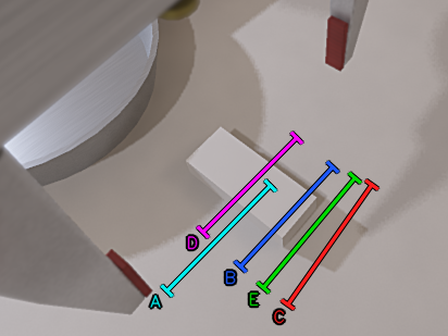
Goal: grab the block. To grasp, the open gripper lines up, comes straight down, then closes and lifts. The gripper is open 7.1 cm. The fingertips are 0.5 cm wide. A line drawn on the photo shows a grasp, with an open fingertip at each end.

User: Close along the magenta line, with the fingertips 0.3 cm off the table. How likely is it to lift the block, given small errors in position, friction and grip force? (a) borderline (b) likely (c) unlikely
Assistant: b
